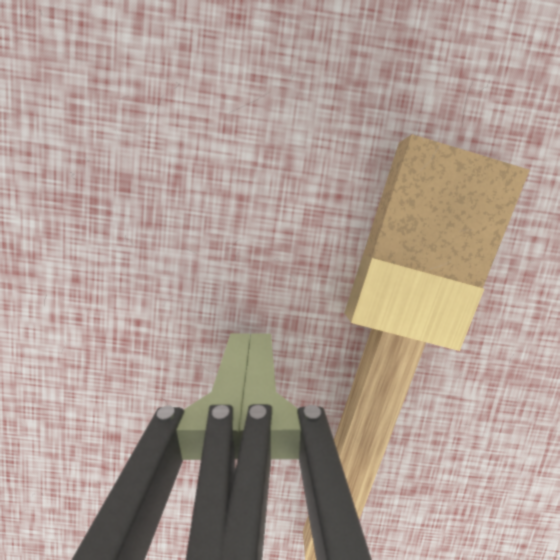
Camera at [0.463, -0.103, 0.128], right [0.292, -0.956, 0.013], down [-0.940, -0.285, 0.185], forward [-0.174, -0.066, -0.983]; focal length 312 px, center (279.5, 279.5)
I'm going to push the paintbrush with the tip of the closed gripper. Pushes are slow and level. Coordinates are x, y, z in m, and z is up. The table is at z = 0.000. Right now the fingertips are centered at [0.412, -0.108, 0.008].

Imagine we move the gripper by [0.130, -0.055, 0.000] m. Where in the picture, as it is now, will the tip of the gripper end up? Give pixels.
[507, 51]

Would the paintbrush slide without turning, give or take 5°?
No
